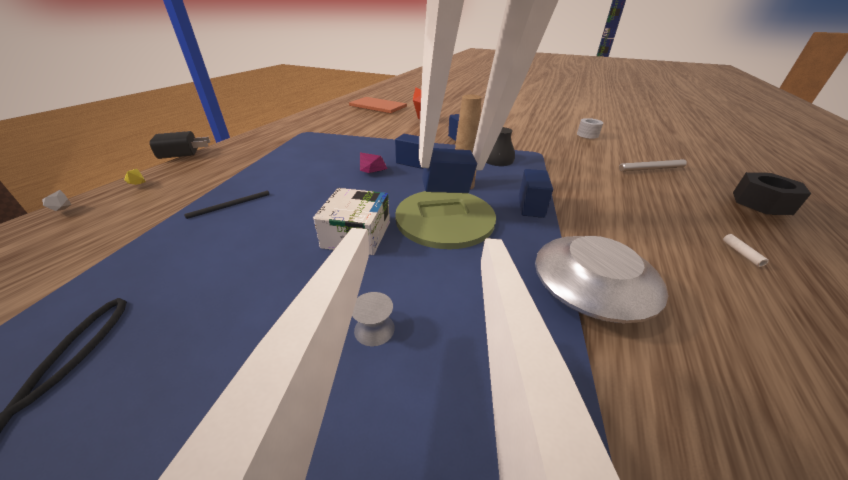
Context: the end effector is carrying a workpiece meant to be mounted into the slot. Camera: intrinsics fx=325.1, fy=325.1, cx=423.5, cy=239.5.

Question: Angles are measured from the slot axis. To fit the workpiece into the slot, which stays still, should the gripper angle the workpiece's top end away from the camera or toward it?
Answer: Angle the top end 6 degrees away from the camera.
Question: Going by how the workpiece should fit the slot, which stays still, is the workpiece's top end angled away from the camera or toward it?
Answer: The top end is angled 6 degrees toward the camera.
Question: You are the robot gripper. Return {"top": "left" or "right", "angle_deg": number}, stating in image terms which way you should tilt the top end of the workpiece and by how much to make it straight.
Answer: {"top": "left", "angle_deg": 8}
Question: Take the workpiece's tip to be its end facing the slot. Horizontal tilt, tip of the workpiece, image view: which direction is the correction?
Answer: Right
